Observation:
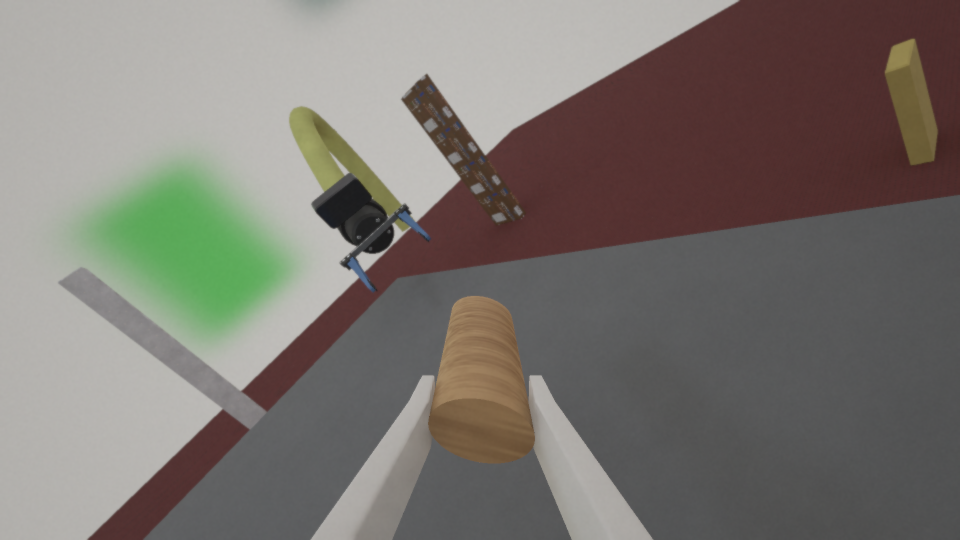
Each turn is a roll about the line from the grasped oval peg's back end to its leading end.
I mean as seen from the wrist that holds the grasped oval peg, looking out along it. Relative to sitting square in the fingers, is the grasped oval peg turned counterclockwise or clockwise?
clockwise

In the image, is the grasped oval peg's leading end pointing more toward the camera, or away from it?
away

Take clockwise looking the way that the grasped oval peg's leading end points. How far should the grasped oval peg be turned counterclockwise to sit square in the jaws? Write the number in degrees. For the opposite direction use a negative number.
16

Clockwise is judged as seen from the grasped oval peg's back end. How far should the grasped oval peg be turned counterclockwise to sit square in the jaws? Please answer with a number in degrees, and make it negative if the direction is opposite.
16
